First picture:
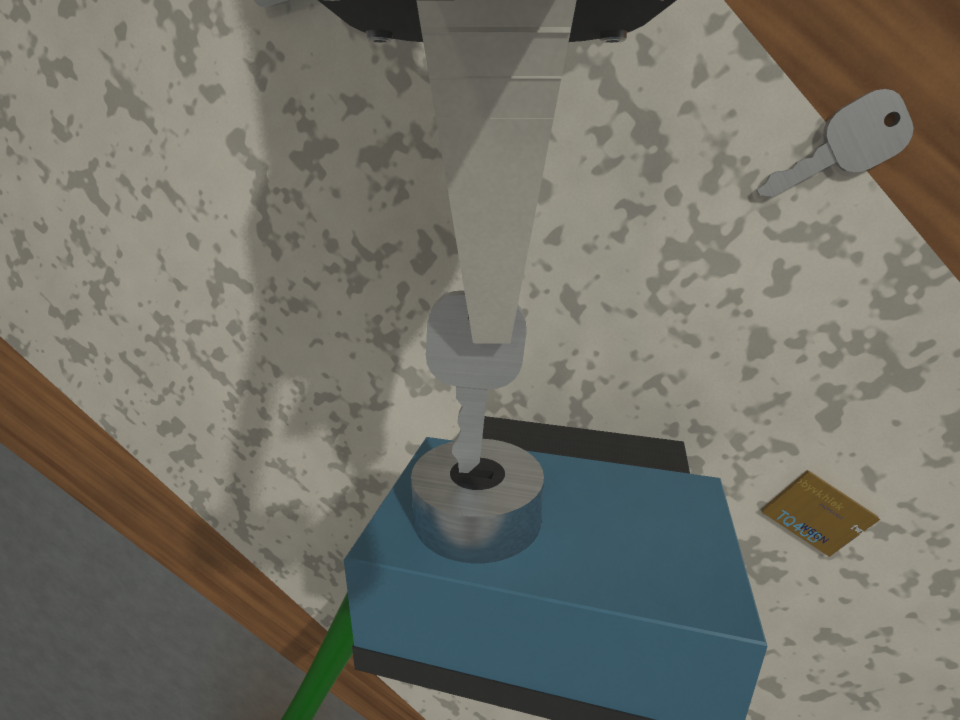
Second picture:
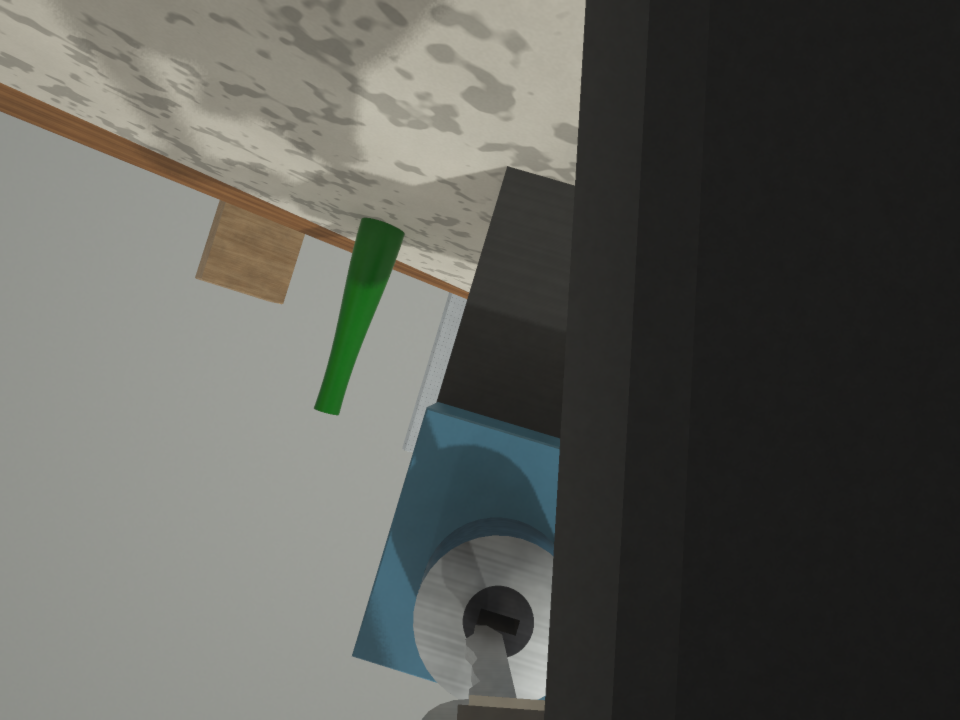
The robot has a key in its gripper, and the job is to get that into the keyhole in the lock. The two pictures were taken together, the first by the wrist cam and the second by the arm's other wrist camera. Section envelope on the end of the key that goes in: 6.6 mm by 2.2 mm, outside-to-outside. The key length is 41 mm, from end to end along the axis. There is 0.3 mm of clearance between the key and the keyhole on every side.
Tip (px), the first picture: (463, 469)
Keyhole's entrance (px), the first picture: (477, 473)
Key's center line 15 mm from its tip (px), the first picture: (469, 411)
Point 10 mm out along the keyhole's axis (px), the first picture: (477, 435)
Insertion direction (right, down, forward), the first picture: [0.00, 0.92, 0.39]
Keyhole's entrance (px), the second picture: (498, 621)
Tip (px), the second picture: (480, 631)
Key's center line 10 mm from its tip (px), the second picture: (485, 663)
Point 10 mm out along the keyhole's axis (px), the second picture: (499, 651)
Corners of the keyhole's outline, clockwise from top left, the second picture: (481, 608), (520, 620), (515, 635), (476, 623)
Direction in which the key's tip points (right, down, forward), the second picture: [-0.07, 0.02, 1.00]
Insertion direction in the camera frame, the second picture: [0.01, 0.04, 1.00]
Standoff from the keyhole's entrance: 1.6 mm
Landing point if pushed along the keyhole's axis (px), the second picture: (480, 627)
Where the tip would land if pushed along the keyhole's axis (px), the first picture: (463, 475)
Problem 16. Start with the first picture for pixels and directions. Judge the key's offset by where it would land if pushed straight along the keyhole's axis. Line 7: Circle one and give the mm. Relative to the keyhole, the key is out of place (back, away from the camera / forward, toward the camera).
Forward, toward the camera, 1.0 mm
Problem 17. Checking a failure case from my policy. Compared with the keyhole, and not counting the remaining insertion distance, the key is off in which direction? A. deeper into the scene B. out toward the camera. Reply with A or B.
B
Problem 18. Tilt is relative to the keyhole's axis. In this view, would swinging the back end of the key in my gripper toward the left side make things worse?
No
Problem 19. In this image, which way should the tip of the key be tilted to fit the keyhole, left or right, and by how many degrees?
Right, 5 degrees
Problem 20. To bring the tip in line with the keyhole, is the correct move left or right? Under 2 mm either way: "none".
Right
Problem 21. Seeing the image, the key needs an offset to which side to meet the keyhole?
The right
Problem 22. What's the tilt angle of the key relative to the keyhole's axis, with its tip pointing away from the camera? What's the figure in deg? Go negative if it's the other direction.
1
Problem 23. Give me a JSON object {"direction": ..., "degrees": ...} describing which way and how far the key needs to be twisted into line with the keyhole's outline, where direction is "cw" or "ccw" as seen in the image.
{"direction": "cw", "degrees": 13}
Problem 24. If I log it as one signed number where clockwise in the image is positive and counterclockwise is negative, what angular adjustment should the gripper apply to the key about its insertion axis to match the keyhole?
13°
